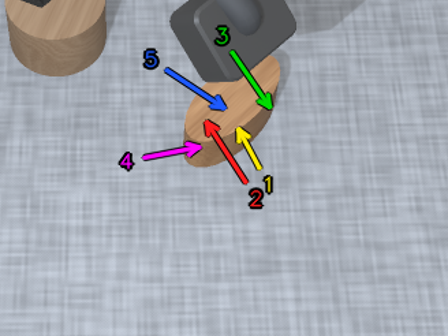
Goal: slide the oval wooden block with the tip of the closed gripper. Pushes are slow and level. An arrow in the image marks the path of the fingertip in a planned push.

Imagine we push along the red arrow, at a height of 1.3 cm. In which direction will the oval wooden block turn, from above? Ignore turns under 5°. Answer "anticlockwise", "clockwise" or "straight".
clockwise
